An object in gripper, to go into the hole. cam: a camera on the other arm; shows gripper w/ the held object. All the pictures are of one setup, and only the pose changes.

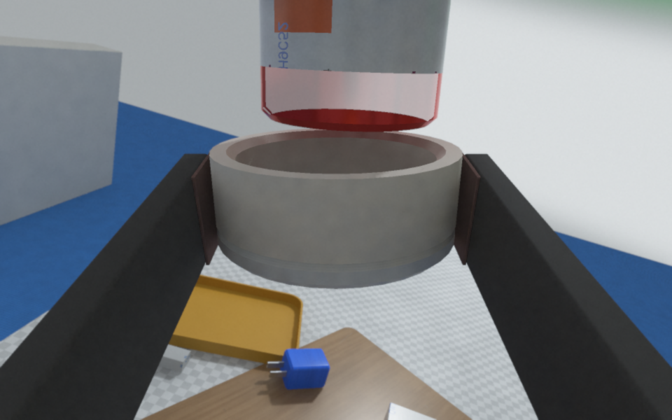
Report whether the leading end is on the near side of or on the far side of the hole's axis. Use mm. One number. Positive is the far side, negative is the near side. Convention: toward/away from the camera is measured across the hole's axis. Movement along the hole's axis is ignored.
13.7
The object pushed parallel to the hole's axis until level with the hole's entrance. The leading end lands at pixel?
(348, 137)

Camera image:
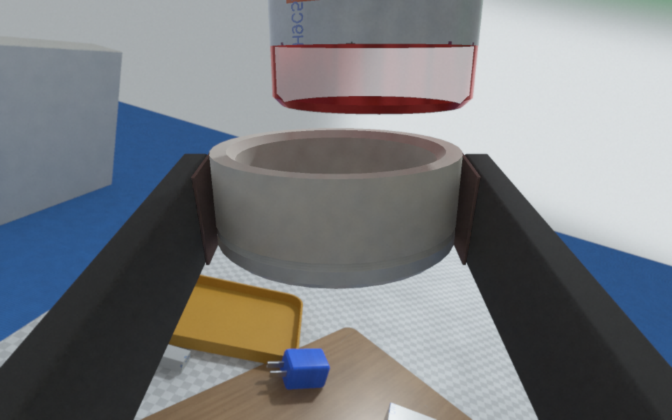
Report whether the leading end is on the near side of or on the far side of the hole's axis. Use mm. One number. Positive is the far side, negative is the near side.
1.4
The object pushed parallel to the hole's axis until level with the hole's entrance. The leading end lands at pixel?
(369, 146)

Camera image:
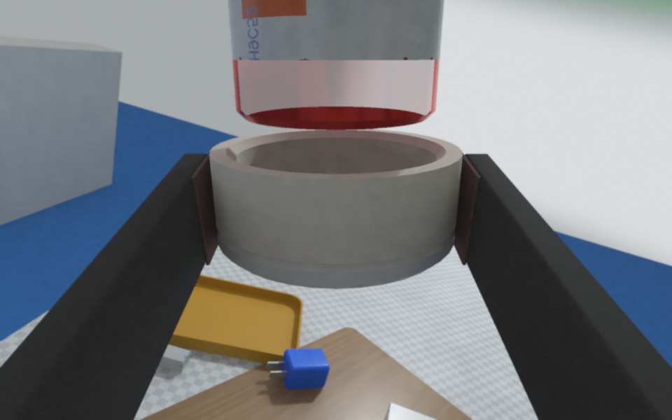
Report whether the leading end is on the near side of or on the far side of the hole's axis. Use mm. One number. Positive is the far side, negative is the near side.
0.0
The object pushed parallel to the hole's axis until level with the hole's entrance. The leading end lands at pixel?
(335, 146)

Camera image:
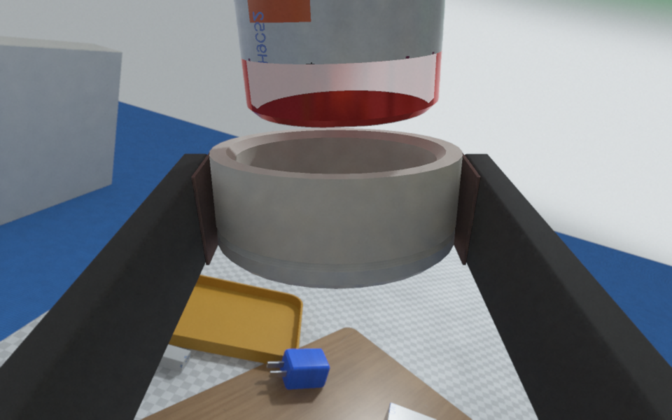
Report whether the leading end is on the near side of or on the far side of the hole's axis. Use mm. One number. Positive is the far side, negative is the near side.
5.1
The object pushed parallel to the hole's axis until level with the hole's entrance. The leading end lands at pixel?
(342, 143)

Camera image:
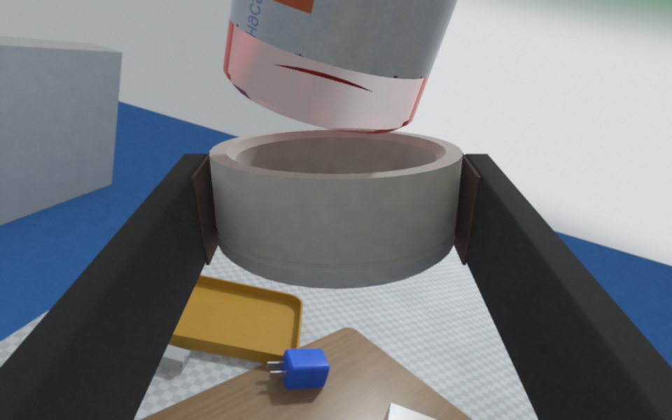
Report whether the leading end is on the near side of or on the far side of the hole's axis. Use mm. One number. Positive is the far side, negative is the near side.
3.6
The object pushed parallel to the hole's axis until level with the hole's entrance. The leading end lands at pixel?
(320, 144)

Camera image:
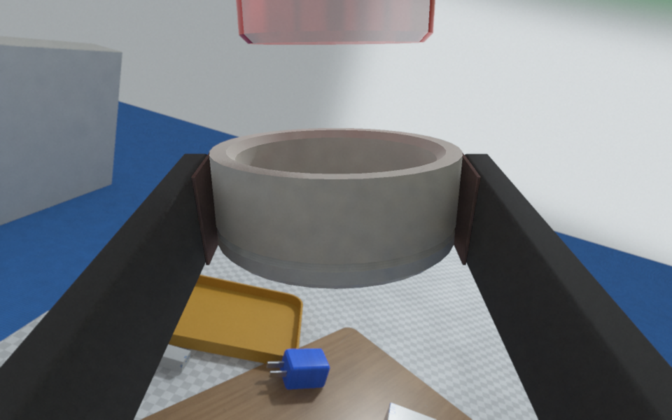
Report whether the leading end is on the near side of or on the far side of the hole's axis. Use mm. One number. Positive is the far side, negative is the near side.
9.0
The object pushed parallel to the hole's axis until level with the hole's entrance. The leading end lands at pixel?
(336, 140)

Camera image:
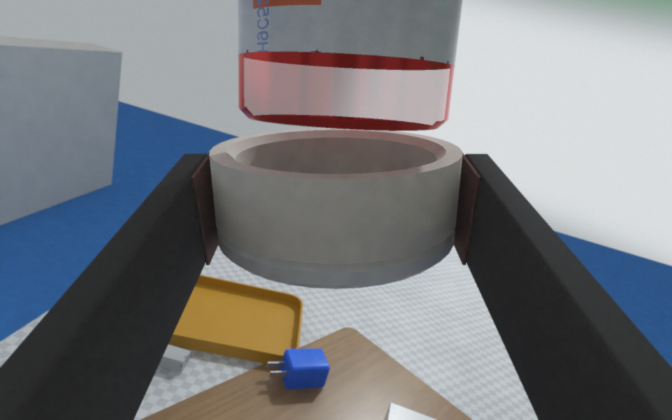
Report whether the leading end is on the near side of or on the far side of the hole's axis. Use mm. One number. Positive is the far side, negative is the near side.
-5.5
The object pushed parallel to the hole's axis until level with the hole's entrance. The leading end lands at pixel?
(342, 151)

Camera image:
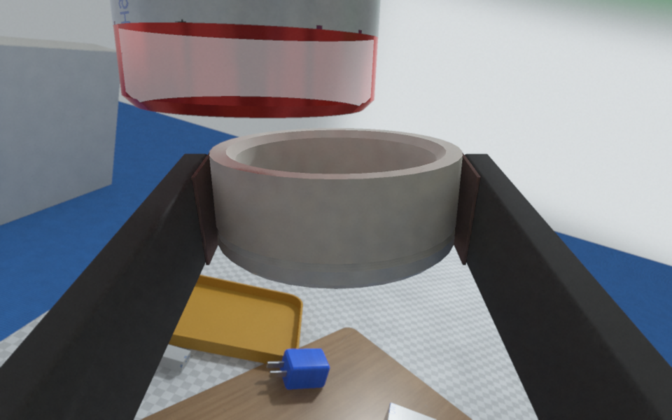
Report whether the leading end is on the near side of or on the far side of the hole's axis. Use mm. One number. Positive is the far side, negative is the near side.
-18.2
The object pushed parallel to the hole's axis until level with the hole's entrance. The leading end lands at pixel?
(258, 165)
